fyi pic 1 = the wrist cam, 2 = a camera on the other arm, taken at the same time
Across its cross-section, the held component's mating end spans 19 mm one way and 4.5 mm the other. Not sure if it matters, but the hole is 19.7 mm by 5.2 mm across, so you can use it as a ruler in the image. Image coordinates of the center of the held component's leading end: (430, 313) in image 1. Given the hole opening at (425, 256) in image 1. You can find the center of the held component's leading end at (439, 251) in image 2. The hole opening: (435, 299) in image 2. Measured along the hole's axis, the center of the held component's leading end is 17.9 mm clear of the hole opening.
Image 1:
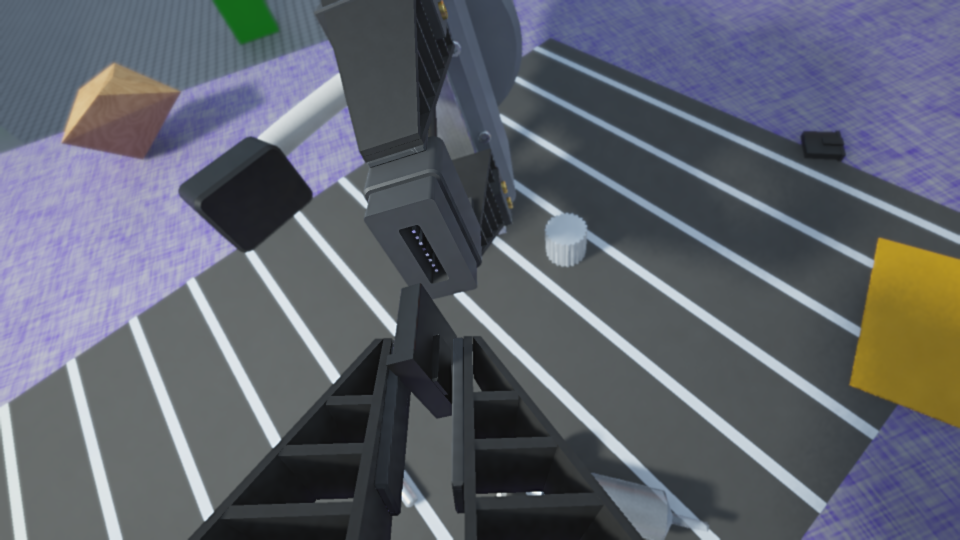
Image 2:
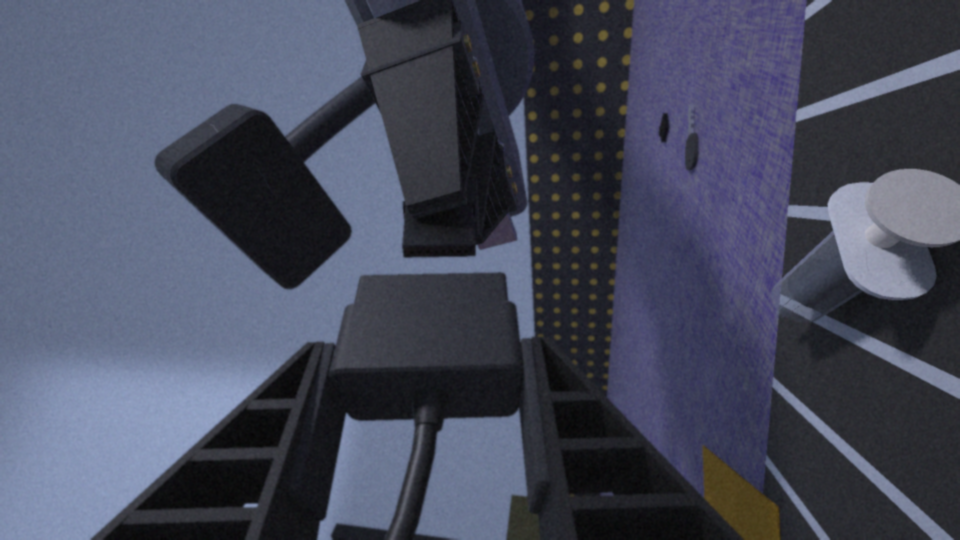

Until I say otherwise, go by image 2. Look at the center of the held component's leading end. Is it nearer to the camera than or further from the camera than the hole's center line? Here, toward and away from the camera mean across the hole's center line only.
Further
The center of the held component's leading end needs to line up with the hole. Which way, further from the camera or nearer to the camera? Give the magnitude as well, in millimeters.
2 mm nearer
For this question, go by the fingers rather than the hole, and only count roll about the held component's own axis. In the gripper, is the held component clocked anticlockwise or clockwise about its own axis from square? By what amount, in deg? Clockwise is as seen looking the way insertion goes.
20° anticlockwise
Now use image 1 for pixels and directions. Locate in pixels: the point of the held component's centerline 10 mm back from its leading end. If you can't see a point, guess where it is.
(428, 352)
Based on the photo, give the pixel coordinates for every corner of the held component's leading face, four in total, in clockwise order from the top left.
(400, 287), (420, 281), (457, 335), (439, 340)
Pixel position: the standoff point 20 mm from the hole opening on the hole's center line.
(420, 323)
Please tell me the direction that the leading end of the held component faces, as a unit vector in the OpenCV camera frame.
[-0.03, -0.69, 0.72]
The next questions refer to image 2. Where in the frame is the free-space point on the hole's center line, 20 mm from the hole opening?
(438, 239)
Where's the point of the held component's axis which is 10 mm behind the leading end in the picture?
(439, 226)
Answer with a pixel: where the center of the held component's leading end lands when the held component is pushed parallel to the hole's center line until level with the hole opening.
(436, 305)
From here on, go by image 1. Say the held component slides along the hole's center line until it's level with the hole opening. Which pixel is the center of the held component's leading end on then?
(434, 254)
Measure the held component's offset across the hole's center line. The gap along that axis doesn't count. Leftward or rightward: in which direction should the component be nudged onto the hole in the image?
Leftward
